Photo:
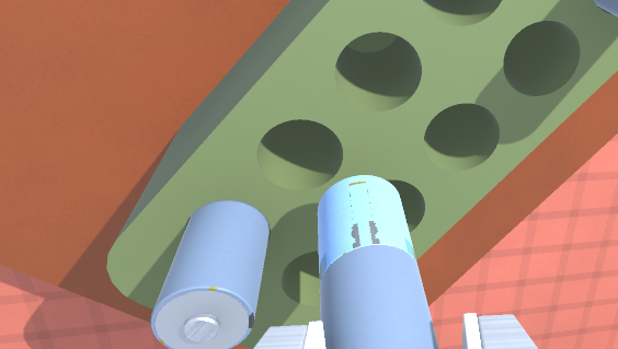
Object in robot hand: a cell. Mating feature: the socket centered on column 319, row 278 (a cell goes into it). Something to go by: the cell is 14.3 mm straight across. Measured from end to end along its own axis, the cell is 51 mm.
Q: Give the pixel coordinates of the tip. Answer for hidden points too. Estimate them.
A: [359, 207]

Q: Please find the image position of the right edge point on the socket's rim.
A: [356, 275]

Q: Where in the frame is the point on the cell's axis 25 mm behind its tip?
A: [377, 332]

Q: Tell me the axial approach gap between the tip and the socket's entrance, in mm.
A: 8.0 mm

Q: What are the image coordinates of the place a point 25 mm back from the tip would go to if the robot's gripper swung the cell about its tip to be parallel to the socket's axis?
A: [369, 329]

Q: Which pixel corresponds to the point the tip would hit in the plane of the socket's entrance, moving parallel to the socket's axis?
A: [357, 180]

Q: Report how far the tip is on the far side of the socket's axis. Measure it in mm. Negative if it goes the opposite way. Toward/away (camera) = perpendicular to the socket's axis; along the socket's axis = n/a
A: -23.6

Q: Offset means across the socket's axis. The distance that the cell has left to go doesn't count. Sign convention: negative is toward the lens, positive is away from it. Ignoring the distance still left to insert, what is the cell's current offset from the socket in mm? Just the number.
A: -23.6

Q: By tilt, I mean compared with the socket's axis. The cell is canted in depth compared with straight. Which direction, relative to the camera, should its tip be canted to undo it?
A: Away from the camera

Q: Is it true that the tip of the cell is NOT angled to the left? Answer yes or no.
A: no

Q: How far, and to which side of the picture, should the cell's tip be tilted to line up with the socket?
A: 3° to the right

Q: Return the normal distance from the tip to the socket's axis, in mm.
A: 24.8 mm
